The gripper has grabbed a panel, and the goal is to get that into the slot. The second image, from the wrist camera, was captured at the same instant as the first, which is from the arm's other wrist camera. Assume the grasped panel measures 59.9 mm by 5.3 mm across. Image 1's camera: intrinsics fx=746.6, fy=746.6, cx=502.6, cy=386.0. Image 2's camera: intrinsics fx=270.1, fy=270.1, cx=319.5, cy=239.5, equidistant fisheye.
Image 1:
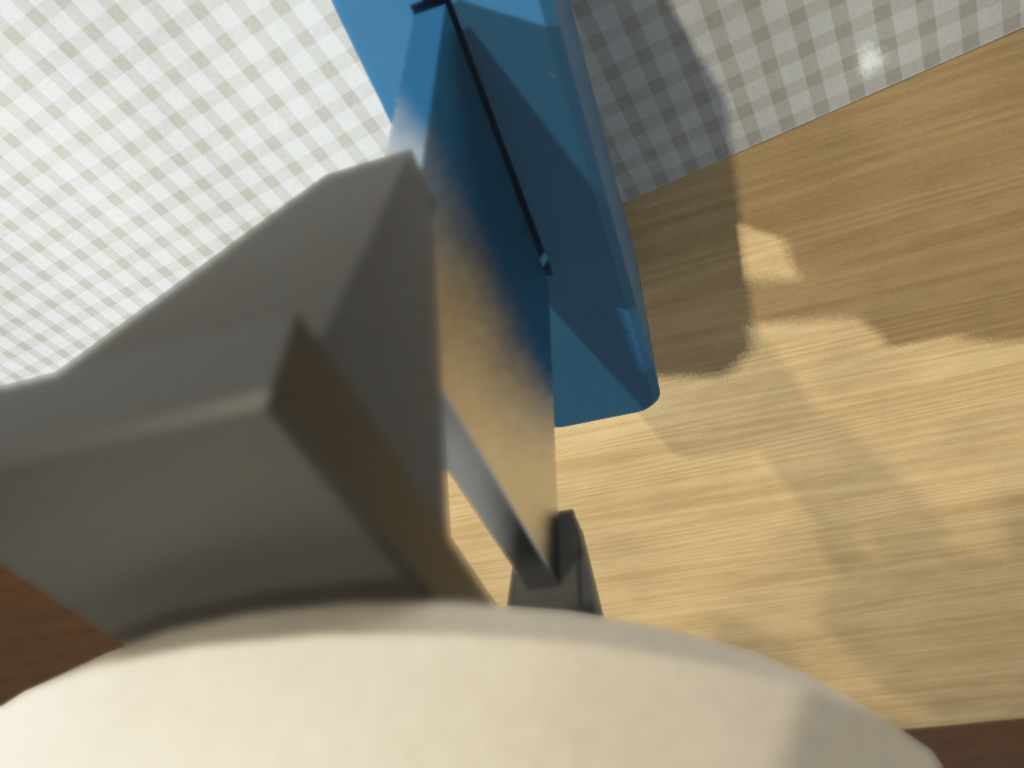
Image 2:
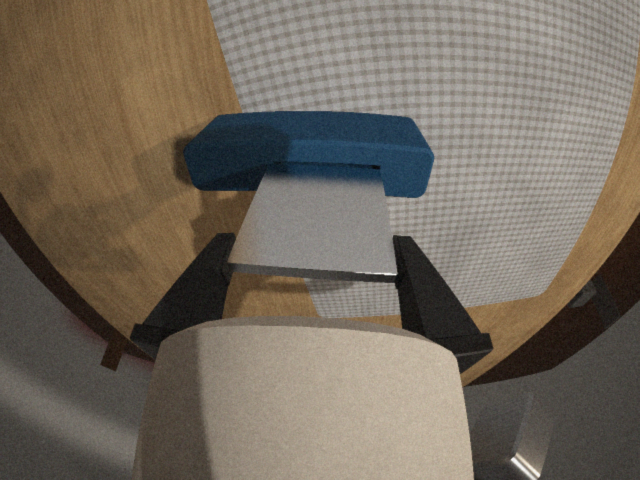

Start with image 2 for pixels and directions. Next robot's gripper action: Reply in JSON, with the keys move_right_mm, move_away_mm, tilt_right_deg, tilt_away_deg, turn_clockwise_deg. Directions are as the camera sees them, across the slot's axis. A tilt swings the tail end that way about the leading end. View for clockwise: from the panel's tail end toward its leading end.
{"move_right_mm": -0.1, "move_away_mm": 0.1, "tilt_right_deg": 0, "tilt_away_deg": 0, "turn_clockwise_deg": 0}
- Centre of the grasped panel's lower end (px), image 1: [491, 168]
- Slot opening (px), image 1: [492, 160]
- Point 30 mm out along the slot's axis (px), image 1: [489, 263]
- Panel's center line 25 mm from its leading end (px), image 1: [488, 255]
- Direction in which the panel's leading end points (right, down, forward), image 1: [0.01, -0.76, 0.65]
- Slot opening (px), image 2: [324, 167]
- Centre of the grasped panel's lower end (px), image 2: [324, 170]
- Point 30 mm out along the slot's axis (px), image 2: [320, 200]
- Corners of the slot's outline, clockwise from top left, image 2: [268, 161], [380, 165], [379, 175], [270, 171]
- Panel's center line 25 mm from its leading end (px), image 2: [320, 197]
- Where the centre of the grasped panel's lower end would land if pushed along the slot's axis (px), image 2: [324, 167]
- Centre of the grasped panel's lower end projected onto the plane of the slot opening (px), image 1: [491, 159]
